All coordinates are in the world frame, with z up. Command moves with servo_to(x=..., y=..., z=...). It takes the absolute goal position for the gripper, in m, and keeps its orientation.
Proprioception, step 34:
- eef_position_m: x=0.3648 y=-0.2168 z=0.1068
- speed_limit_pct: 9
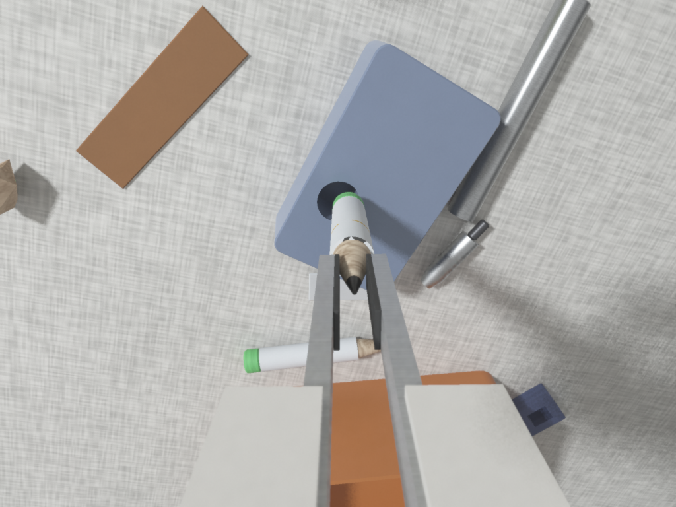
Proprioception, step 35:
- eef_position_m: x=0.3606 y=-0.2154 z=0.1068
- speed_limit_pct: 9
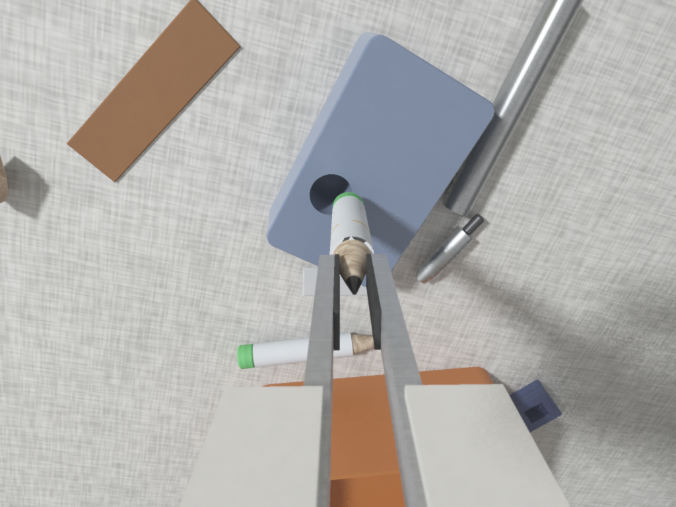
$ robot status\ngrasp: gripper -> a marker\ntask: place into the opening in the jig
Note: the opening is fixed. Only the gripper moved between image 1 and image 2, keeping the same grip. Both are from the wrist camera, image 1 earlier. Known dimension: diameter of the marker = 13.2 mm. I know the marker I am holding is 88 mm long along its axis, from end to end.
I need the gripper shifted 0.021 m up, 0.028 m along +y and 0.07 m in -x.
servo_to(x=0.2906, y=-0.1874, z=0.1278)

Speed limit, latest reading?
9%
